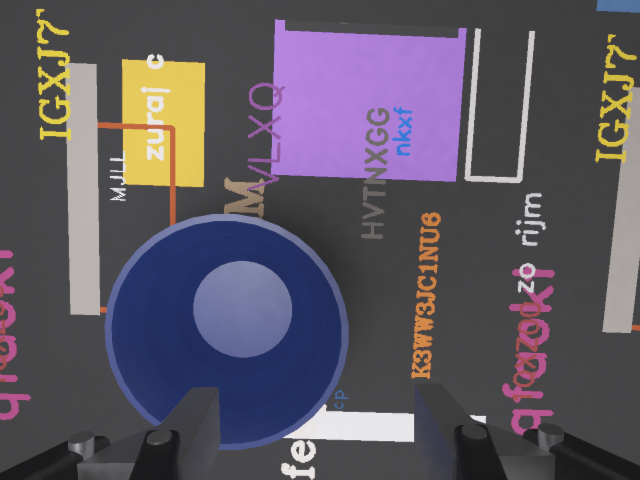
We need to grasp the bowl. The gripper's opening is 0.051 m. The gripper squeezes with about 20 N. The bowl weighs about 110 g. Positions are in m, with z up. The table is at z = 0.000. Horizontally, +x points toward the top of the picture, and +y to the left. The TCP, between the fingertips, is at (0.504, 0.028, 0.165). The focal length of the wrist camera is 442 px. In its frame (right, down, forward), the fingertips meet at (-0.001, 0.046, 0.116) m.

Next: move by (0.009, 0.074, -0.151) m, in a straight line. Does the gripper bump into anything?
Yes.
